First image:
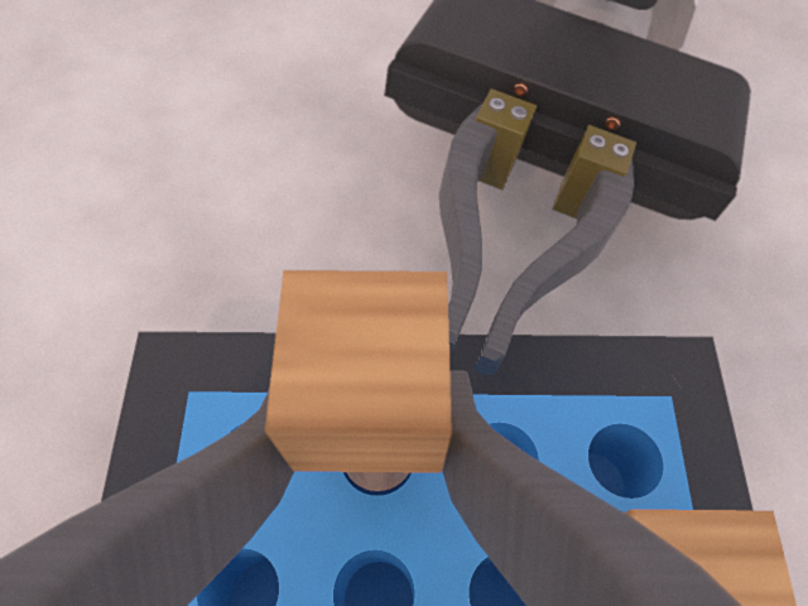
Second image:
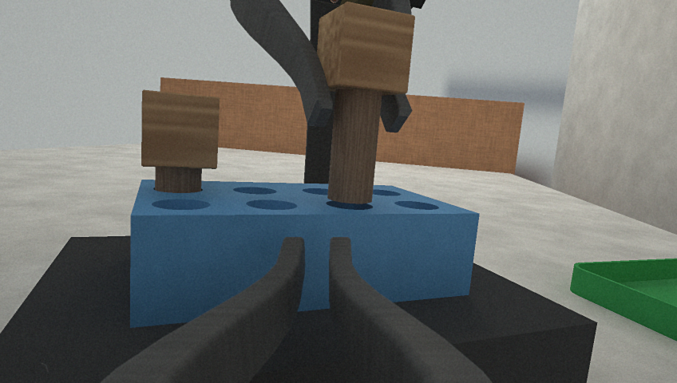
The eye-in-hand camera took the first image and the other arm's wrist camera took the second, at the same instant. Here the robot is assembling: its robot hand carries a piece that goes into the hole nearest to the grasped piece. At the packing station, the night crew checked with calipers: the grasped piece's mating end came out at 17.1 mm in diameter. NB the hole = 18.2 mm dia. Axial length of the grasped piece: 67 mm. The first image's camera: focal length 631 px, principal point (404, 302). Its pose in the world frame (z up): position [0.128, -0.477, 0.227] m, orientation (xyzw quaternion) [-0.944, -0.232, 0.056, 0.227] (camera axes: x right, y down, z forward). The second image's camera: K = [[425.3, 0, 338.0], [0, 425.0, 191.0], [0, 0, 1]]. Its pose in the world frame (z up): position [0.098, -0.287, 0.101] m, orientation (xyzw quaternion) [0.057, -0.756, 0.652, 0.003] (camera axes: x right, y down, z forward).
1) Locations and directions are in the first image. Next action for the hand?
It's lined up and straight, so push it straight in.

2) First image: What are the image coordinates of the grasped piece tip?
(378, 454)

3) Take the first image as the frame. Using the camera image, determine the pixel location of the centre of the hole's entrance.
(377, 457)

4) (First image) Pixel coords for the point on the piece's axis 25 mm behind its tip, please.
(373, 425)

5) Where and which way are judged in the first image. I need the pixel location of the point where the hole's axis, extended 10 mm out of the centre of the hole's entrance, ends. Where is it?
(376, 447)

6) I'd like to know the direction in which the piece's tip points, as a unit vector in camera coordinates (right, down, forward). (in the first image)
[0.00, 0.46, 0.89]

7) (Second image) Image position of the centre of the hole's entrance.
(349, 204)

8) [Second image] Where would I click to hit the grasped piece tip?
(349, 199)

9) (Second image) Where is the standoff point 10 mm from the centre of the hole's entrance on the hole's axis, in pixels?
(351, 179)

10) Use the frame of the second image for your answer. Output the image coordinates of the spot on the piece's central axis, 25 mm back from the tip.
(355, 133)

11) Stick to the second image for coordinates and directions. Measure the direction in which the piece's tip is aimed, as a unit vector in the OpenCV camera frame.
[-0.08, 0.99, 0.15]

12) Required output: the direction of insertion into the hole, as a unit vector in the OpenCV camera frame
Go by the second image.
[-0.08, 0.99, 0.15]

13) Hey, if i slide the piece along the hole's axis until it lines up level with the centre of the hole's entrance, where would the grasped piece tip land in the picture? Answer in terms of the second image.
(349, 204)

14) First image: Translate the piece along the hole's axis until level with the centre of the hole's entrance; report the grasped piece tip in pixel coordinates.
(378, 456)
